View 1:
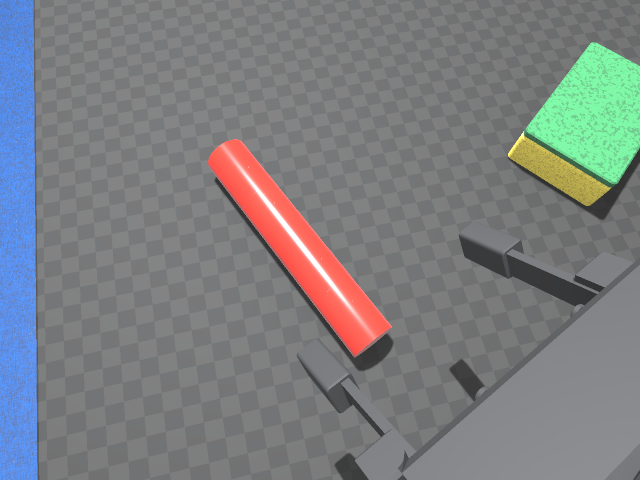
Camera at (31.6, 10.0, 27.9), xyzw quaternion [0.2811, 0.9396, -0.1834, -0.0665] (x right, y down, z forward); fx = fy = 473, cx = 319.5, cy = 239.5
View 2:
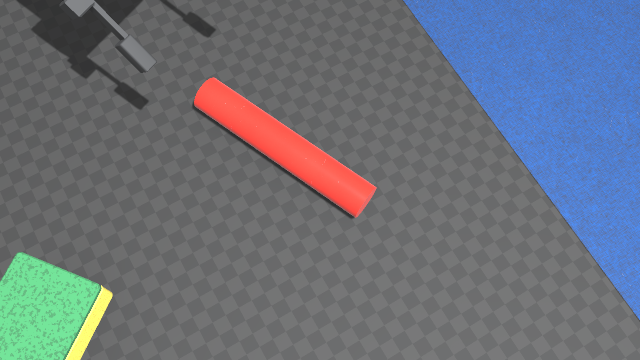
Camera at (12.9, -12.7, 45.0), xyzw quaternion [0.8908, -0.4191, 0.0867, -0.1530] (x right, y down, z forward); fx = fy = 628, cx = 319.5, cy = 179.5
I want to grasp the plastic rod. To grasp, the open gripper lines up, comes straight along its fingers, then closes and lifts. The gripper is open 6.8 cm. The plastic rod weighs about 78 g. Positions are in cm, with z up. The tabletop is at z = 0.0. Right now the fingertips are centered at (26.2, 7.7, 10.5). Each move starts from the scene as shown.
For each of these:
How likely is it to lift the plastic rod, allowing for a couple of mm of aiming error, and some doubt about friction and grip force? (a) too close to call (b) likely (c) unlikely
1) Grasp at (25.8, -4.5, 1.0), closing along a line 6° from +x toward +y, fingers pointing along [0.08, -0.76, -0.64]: b
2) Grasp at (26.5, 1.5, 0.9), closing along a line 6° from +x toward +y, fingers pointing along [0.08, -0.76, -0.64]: b
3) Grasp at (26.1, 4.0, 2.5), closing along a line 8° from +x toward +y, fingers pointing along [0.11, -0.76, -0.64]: a
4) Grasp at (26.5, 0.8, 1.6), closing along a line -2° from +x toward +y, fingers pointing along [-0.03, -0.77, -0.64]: b
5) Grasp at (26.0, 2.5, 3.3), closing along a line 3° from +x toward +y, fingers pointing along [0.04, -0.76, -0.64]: c
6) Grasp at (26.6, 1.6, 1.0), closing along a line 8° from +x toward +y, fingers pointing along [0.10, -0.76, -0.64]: b
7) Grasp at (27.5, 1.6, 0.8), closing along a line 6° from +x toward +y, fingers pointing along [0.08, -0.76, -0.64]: b
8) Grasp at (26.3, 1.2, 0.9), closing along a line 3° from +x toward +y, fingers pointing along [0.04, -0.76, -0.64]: b
